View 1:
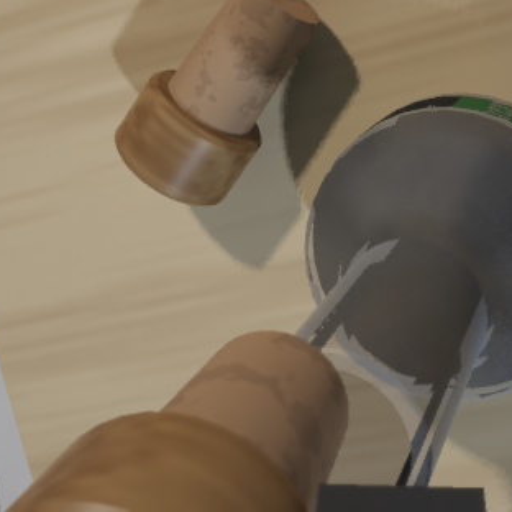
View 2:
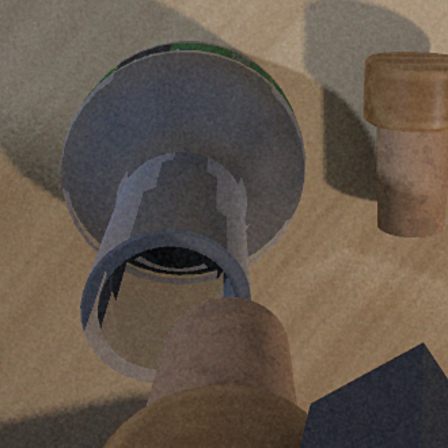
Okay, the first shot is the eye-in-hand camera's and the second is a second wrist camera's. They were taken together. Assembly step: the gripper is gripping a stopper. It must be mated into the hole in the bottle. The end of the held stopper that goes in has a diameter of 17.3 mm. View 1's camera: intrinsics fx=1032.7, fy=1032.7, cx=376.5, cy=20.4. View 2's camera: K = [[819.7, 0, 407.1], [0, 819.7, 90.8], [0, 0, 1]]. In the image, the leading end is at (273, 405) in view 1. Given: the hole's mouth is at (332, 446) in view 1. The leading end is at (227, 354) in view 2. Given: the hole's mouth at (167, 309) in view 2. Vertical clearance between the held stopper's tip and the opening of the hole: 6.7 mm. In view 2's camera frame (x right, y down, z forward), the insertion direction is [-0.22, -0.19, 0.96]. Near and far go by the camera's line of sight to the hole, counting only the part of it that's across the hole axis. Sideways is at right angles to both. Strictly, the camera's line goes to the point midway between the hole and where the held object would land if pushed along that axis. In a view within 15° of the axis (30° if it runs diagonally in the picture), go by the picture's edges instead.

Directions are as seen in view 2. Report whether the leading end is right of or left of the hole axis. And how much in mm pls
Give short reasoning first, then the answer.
Leading end at (227, 354), hole at (167, 309)
Gap along the axis ≈ 6.7 mm
Pushed straight in, it lands at (226, 330)
Its miss has a component of 60.5 px right
Scale that way ≈ 7.65 px/mm
Offset = 60.5 / 7.65 = 7.9 mm
Final answer: Right, 7.9 mm

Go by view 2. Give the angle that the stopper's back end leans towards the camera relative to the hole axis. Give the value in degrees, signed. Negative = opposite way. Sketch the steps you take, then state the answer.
If it were straight, the stopper would be seen about 28° from end-on
It's seen about 30° from end-on
Its back end leans 30 - 28 = 2° farther from the camera, so its leading end points closer to the camera
Final answer: -2

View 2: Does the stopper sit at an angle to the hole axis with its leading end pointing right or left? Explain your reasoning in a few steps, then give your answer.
Leading end at (227, 354)
10 mm back along its center line: (223, 399)
If it were straight, that would be at (227, 396)
The difference has a component of 3.7 px left
At about 8.76 px/mm, that's 3.7 / 8.76 = 0.4 mm
Its back end leans asin(0.4 / 10) = 2° that way, so its leading end points right
Final answer: Right

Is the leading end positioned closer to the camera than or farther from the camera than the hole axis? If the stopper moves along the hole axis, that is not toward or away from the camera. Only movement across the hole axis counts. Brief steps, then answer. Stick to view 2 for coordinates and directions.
View 2: leading end at (227, 354), hole at (167, 309)
View 1: leading end at (273, 405), hole at (332, 446)
Let g be the gap along the axis, d the offset away from view 2's camera, and s the offset to the right in view 2
s ≈ 7.9 mm
In view 2 it looks 5.0 mm out along the axis: 0.43 g + 0.9 d - 0.07 s = 5.0
In view 1 it looks -0.2 mm out along the axis: 0.54 g - 0.83 d - 0.15 s = -0.2
Solving: g = 6.5 mm, d = 3.1 mm
Final answer: Farther
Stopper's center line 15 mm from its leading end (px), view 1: (223, 482)
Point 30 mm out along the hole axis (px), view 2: (148, 443)
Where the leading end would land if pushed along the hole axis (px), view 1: (294, 377)
